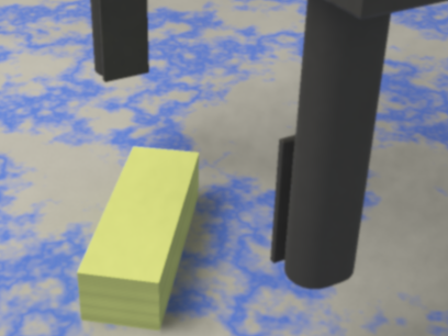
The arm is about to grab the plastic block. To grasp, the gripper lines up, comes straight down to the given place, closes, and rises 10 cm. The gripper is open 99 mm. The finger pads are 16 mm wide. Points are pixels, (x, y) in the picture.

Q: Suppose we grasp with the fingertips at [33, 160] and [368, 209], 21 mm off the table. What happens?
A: The fingers miss it, and close on air.
